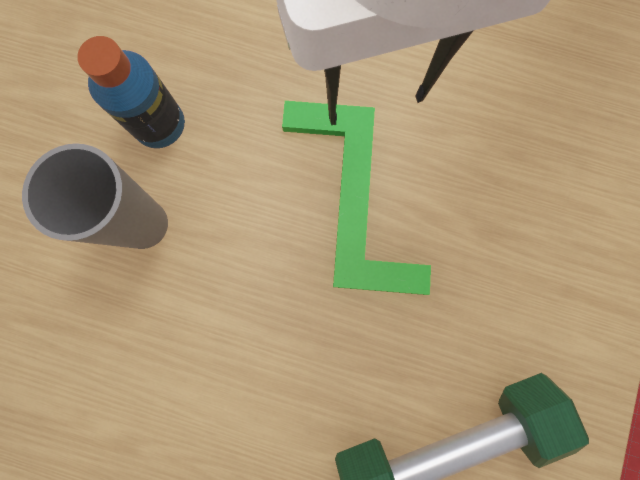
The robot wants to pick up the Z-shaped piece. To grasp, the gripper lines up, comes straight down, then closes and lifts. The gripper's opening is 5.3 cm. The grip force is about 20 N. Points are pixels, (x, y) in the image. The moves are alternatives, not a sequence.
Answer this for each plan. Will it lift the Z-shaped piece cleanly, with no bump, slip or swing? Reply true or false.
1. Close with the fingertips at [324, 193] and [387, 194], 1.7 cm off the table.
false
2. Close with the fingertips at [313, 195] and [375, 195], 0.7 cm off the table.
true
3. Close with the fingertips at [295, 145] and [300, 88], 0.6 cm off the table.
true
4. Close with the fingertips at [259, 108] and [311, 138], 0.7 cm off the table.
false
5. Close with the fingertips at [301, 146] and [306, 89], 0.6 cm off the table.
true
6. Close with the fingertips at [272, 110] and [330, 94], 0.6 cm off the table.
false
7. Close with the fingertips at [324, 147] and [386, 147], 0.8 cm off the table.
true
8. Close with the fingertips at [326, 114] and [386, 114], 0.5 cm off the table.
false
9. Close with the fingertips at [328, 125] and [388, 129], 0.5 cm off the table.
false
